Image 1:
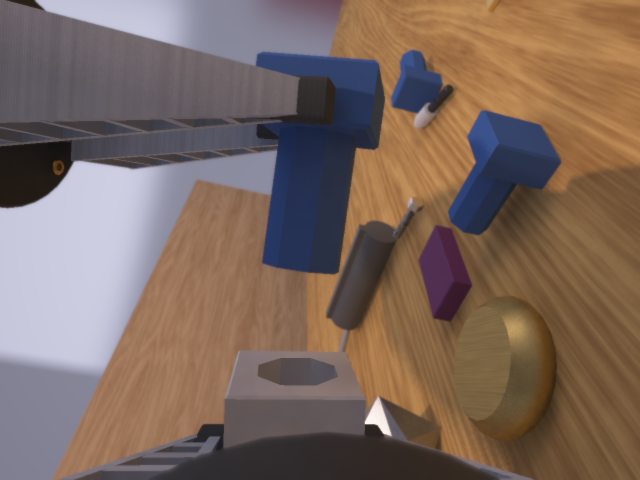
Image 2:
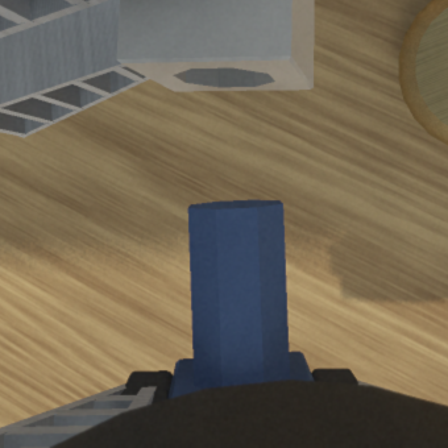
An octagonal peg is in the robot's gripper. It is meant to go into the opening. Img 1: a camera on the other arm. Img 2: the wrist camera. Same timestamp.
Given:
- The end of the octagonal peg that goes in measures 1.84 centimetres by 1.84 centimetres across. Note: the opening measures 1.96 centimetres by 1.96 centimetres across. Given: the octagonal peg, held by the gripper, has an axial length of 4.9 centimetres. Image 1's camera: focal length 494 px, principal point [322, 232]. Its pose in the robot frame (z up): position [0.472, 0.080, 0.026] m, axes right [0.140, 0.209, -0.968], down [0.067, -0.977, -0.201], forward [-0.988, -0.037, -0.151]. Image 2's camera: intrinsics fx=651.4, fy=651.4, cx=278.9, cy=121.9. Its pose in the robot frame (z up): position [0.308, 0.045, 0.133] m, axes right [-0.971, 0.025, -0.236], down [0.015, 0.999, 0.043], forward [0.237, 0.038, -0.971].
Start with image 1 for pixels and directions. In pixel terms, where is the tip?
[301, 267]

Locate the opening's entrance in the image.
[297, 370]

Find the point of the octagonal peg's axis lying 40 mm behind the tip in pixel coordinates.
[322, 110]

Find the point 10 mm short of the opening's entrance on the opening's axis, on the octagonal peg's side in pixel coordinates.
[298, 331]

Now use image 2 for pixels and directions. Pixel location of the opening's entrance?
[225, 78]

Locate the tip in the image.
[235, 204]

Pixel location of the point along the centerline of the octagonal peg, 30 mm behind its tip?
[241, 356]

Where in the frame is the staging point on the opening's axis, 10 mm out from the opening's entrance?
[223, 126]

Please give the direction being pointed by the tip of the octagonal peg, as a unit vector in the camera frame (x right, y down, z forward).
[-0.04, -1.00, 0.04]

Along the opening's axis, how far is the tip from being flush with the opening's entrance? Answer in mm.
25.5 mm

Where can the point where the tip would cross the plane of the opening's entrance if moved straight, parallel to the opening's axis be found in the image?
[239, 78]

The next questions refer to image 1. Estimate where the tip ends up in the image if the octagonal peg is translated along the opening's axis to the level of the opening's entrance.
[297, 366]

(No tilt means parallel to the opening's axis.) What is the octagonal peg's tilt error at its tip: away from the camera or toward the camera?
The tip is off by 3° toward the camera.

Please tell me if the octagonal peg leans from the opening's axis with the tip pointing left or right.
left

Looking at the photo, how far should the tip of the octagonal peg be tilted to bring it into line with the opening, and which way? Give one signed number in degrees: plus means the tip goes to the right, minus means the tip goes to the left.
6°

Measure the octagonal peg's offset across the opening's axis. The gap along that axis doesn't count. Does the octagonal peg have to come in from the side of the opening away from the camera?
Yes

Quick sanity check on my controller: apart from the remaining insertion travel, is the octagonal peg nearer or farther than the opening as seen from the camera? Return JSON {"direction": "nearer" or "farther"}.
{"direction": "farther"}

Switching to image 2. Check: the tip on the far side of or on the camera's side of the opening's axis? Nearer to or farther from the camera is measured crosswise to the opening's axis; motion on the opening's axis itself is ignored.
camera's side

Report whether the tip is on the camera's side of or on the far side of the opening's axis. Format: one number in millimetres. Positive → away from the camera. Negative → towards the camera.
-0.6
